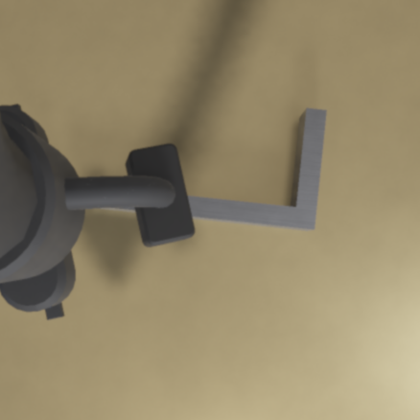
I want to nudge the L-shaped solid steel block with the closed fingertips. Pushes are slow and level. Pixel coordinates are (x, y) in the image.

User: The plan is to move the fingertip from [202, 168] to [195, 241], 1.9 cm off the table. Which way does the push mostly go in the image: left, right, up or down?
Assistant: down

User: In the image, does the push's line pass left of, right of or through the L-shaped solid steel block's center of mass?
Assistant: Left of it

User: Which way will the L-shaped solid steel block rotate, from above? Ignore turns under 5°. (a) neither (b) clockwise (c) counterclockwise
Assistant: c
